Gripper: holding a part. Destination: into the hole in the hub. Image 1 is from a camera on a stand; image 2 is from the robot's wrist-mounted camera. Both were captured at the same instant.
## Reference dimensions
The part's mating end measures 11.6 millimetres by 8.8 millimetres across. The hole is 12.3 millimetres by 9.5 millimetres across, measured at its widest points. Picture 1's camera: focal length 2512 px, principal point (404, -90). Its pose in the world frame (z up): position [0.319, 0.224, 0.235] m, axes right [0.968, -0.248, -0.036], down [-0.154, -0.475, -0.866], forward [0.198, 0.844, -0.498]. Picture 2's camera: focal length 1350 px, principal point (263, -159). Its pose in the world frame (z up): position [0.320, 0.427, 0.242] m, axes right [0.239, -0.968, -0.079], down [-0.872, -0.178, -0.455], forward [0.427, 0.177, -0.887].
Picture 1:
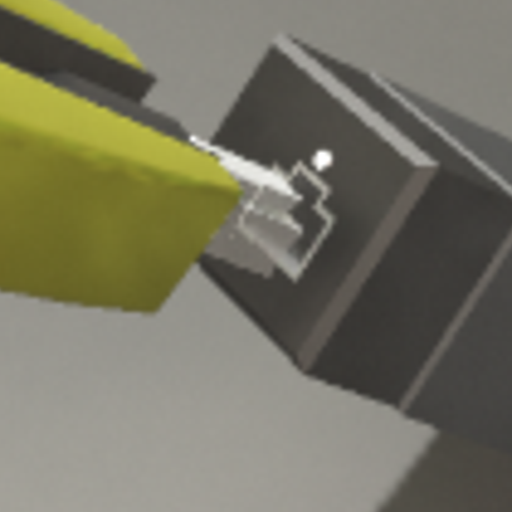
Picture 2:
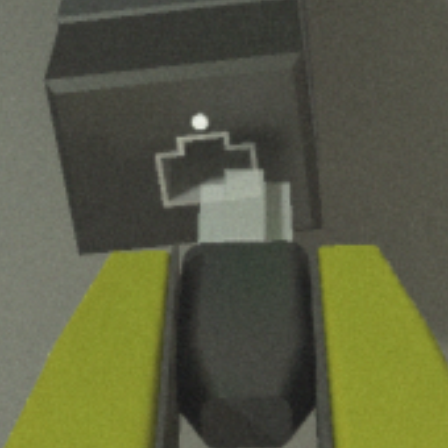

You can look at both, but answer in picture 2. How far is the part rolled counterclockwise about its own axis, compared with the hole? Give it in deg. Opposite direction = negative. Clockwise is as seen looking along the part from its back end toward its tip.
-5
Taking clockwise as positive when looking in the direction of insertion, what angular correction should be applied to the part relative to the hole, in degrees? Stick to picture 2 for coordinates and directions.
-5°
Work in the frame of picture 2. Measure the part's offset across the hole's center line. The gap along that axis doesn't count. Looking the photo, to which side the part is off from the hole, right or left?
Right
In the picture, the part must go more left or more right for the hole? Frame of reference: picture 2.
More left
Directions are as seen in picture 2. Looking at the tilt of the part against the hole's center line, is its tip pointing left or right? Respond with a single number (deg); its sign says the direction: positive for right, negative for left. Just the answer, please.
0
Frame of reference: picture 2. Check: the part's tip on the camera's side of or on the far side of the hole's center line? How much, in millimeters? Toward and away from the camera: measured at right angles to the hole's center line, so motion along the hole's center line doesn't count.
Camera's side, 0.7 mm
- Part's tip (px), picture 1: (263, 225)
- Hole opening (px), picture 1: (284, 221)
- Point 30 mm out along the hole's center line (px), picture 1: (100, 145)
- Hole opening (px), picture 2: (208, 175)
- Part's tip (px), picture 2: (245, 204)
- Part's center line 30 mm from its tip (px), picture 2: (246, 364)
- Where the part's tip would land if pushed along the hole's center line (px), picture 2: (245, 171)
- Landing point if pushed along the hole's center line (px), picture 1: (307, 243)
